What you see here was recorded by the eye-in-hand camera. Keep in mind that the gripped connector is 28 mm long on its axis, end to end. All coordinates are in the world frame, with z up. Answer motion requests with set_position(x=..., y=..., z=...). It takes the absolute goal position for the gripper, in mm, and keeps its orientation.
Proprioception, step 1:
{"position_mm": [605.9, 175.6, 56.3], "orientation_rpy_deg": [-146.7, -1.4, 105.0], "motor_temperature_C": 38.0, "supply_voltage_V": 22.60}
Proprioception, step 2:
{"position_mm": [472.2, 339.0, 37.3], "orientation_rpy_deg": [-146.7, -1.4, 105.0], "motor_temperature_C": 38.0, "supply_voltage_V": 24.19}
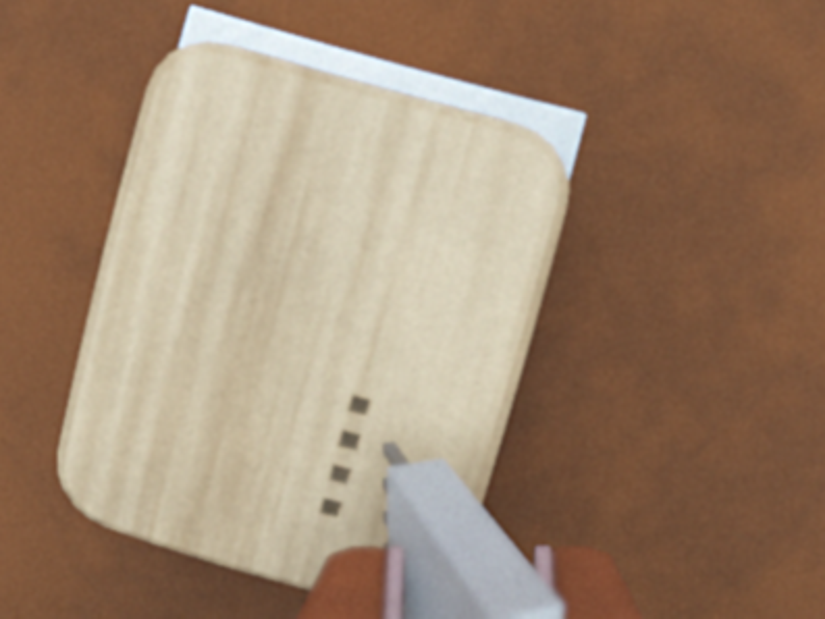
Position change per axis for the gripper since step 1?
[-133.7, 163.4, -19.0]

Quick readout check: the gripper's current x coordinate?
472.2

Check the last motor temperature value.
38.0 C
